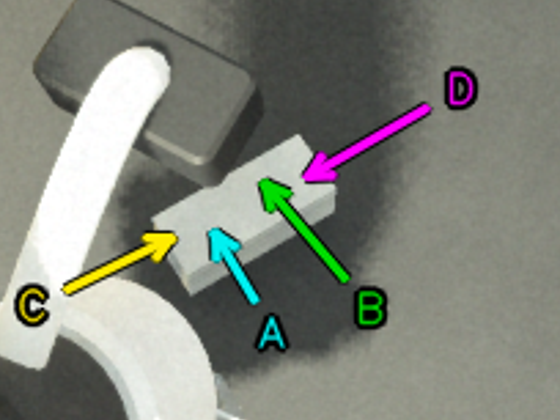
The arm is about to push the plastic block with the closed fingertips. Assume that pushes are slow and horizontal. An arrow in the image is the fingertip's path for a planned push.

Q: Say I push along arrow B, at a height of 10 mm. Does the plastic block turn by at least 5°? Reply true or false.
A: true
